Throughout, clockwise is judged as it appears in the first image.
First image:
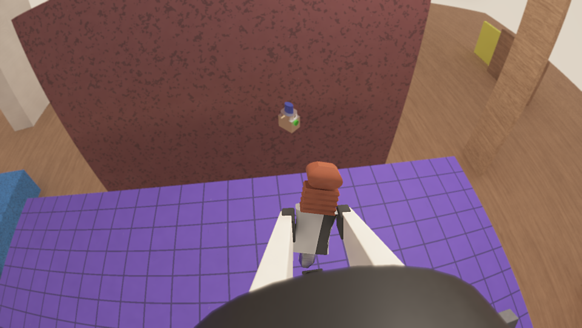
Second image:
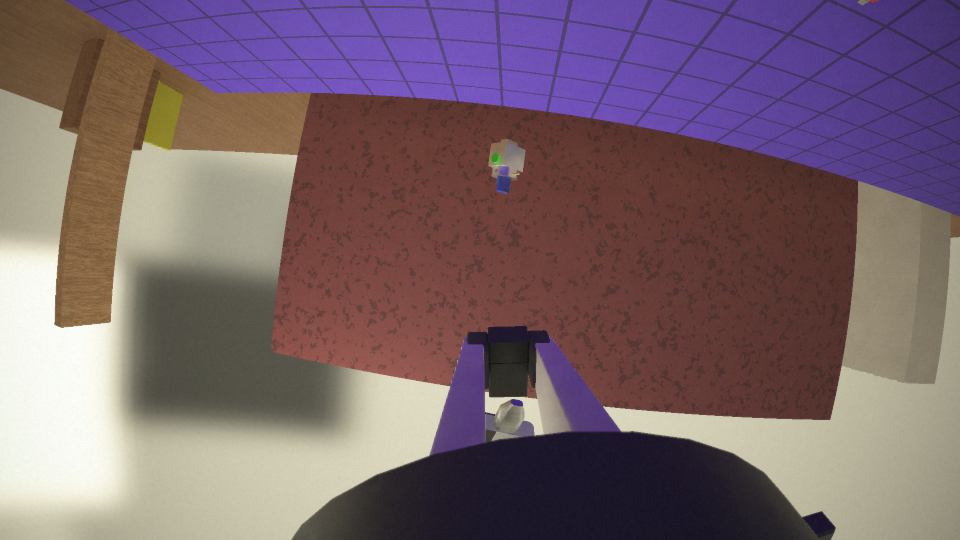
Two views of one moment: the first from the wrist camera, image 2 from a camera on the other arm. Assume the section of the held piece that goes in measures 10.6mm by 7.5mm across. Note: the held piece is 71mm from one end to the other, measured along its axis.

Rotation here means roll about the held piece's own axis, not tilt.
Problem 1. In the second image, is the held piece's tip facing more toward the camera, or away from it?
Toward
